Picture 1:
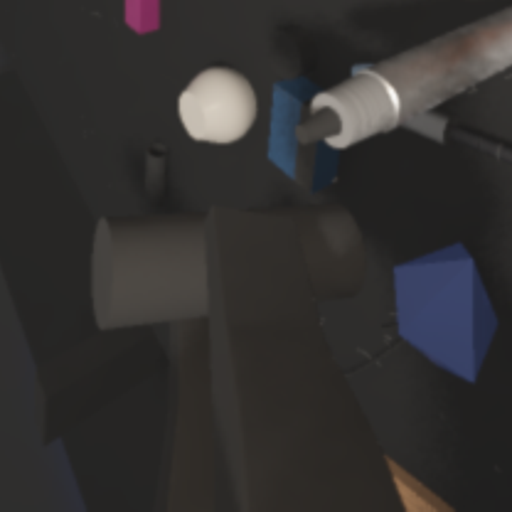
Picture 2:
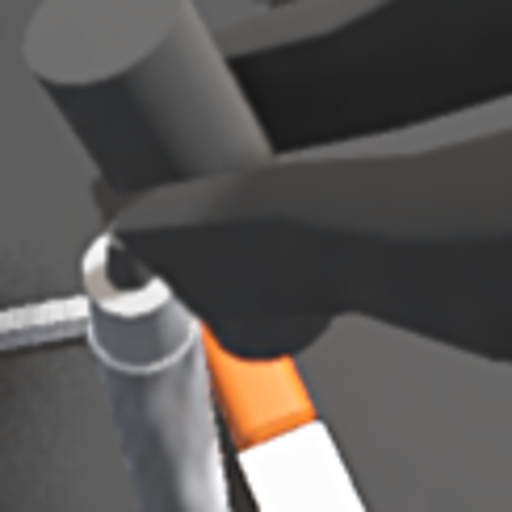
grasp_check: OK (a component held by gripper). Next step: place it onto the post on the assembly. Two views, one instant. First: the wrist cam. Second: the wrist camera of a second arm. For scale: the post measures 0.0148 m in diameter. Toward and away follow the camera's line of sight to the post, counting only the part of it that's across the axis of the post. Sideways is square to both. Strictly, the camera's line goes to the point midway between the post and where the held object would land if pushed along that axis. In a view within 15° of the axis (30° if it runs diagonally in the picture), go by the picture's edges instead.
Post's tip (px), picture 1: (301, 134)
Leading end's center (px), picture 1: (341, 248)
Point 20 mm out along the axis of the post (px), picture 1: (235, 166)
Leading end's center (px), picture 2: (274, 304)
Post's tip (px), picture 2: (123, 233)
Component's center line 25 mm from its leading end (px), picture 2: (200, 181)
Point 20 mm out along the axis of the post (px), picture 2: (105, 152)
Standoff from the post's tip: 5 mm
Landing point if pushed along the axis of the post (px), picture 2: (275, 322)
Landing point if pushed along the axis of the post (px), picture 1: (356, 238)

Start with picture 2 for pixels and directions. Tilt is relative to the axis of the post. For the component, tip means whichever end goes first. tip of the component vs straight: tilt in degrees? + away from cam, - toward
-12°

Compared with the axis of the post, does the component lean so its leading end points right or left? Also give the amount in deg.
16° right

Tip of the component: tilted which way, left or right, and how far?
16° to the right

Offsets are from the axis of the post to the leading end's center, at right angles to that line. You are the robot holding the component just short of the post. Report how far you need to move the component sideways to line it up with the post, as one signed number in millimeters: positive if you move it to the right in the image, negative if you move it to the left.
-18 mm

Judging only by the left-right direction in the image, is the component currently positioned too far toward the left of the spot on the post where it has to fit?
No

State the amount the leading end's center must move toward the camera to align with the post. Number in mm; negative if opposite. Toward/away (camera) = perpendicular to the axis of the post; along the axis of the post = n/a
-16

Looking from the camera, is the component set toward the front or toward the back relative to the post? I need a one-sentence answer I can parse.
It is set toward the front.
